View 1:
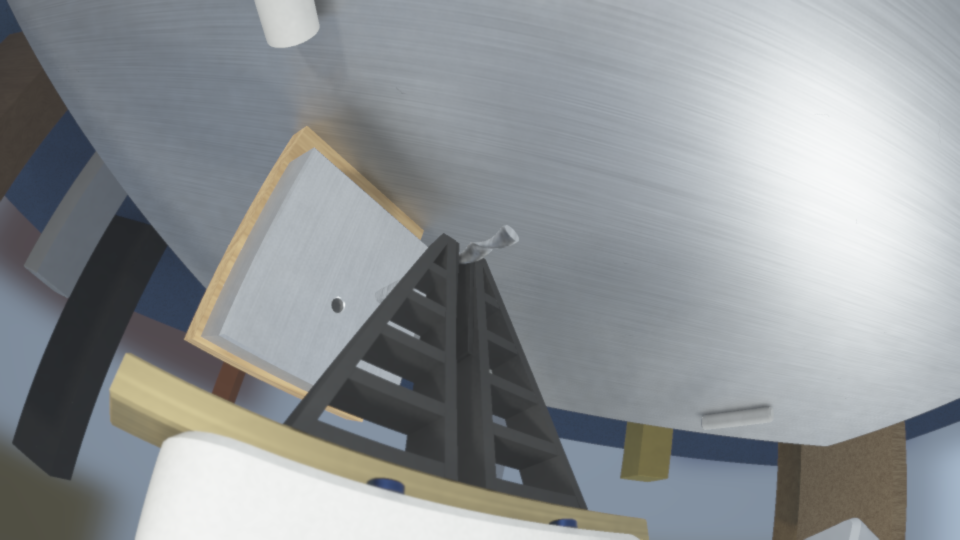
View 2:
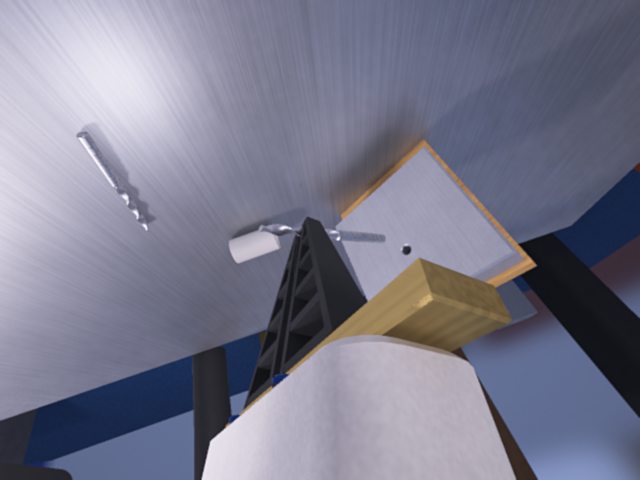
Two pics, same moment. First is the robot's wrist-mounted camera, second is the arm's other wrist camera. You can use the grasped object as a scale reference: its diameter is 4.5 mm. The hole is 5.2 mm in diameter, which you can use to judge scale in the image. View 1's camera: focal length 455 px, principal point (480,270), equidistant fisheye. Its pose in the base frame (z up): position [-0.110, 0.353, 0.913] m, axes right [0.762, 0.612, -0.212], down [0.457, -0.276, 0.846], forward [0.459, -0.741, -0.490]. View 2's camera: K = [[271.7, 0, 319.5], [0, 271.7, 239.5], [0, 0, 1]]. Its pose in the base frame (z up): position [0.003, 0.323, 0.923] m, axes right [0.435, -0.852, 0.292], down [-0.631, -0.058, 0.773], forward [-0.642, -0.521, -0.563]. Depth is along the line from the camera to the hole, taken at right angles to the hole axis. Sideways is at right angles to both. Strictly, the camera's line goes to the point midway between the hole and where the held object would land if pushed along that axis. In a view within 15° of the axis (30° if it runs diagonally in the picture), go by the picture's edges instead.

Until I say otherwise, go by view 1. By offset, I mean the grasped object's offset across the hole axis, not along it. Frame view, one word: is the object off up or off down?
up
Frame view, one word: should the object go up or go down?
down
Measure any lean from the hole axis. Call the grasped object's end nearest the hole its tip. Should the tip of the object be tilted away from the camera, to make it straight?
No
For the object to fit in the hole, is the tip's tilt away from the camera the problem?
Yes
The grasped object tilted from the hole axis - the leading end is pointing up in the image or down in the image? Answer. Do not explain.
Down
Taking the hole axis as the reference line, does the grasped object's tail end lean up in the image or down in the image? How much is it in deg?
Up, 8 deg
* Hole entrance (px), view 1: (338,305)
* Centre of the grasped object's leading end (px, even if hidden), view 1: (380,297)
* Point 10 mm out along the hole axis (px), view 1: (355,302)
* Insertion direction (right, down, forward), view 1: [-0.80, 0.14, 0.58]
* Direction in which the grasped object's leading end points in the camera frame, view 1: [-0.62, 0.26, 0.74]
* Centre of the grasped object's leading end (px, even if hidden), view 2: (382,238)
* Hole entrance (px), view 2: (406,249)
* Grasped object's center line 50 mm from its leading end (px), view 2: (286,230)
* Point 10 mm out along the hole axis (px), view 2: (396,245)
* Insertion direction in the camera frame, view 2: [0.70, 0.23, 0.68]
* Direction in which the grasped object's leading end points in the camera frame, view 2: [0.84, 0.06, 0.53]
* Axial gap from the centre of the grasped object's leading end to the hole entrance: 22 mm
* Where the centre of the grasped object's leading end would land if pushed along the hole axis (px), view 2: (405,248)
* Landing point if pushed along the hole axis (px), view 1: (338,303)
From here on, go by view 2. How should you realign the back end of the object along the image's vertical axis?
Tilt it up
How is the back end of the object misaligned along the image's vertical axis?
Tilted down
